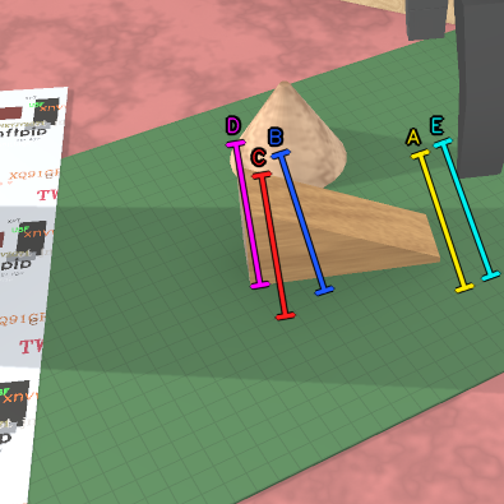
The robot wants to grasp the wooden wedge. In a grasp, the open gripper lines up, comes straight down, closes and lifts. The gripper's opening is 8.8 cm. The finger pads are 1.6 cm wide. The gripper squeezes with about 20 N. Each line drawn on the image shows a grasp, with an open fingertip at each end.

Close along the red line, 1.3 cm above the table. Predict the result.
It's held firmly, and lifts cleanly.
